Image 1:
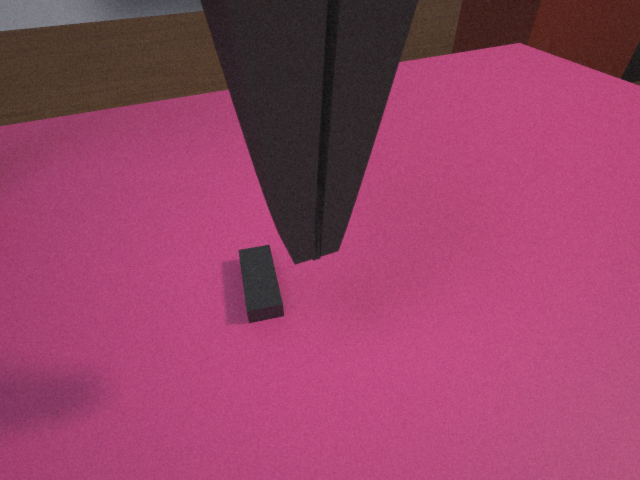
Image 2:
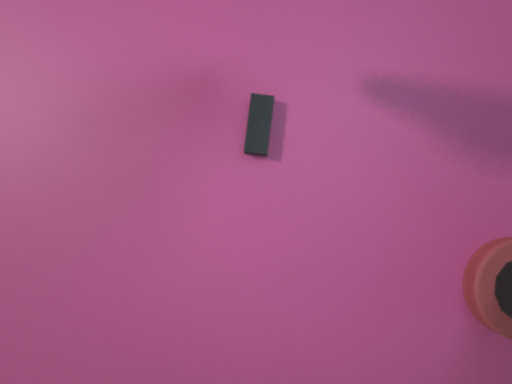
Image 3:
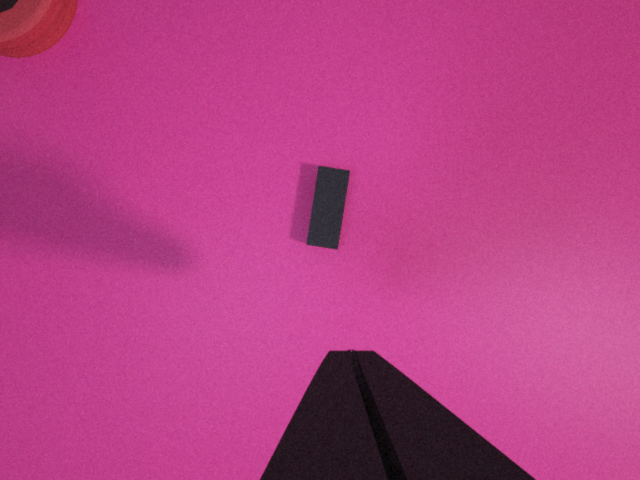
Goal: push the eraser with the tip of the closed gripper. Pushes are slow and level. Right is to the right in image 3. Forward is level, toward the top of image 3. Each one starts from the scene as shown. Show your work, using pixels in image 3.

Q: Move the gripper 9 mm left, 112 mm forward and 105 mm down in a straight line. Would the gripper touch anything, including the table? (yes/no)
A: Path of the gripper's tip: (351, 371) to (326, 158)
Height above the table: 98 mm to -6 mm
After 126 mm, a finger hits the eraser at (329, 167).
Answer: yes

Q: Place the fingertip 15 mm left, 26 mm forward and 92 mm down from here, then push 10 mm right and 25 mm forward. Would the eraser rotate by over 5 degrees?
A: Center of mass: (328, 208)
Path: (319, 275) to (332, 240)
Looking along the push, its line passes 11 mm right of the center of mass.
Pushing on the right turns it counterclockwise.
Answer: Yes.

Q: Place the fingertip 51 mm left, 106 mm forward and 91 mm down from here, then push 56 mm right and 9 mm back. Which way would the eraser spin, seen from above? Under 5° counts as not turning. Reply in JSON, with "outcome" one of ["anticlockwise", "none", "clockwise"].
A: Center of mass: (328, 208)
Path: (267, 161) to (346, 173)
Looking along the push, its line passes 26 mm left of the center of mass.
Pushing on the left turns it clockwise.
Answer: {"outcome": "clockwise"}

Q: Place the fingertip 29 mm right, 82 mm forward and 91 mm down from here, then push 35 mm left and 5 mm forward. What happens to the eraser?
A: Center of mass: (328, 208)
Path: (381, 196) to (330, 188)
Looking along the push, its line passes 14 mm right of the center of mass.
Pushing on the right turns it counterclockwise.
Answer: It slides, and turns counterclockwise by about 35° (seen from above).

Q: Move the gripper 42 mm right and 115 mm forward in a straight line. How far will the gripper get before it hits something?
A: Path of the gripper's tip: (351, 371) to (458, 79)
Height above the table: 98 mm to 98 mm
Nothing is in the way.
Answer: All the way

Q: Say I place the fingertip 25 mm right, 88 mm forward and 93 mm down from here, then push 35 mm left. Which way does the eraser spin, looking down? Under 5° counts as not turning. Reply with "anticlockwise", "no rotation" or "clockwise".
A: Center of mass: (328, 208)
Path: (375, 187) to (325, 187)
Looking along the push, its line passes 15 mm right of the center of mass.
Pushing on the right turns it counterclockwise.
Answer: anticlockwise

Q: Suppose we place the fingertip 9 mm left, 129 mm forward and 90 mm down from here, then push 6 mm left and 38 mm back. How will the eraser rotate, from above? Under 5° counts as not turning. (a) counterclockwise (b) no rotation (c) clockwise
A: Center of mass: (328, 208)
Path: (327, 128) to (318, 182)
Looking along the push, its line passes 9 mm right of the center of mass.
Pushing on the right turns it counterclockwise.
Answer: a

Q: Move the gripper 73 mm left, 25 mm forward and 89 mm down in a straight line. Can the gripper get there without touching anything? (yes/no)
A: Path of the gripper's tip: (351, 371) to (236, 276)
Height above the table: 98 mm to 10 mm
Nothing is in the way.
Answer: yes
